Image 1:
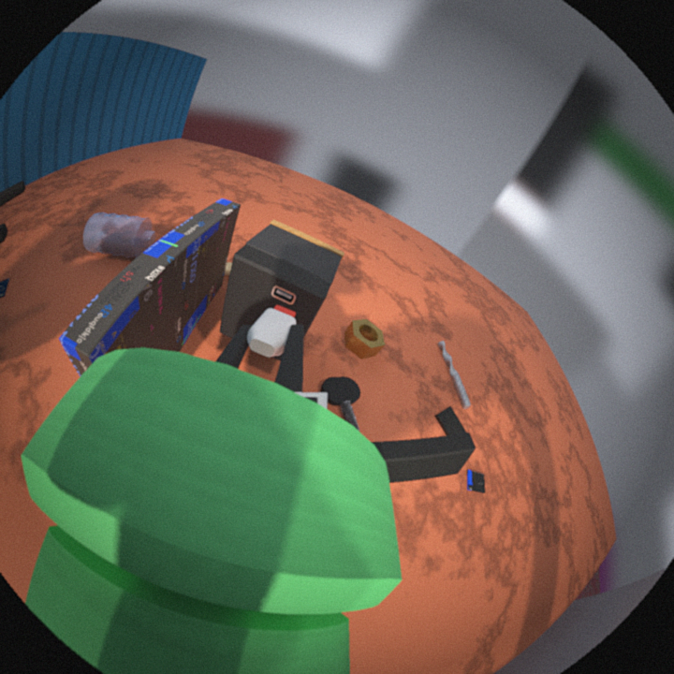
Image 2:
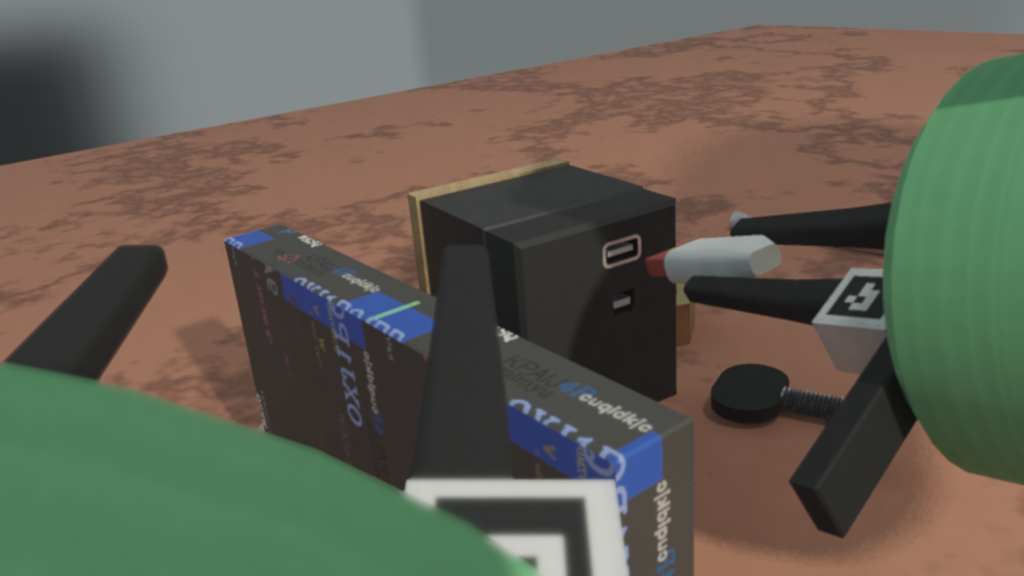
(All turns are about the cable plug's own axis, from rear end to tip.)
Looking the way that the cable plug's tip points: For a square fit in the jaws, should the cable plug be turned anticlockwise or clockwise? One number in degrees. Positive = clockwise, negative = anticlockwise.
-23
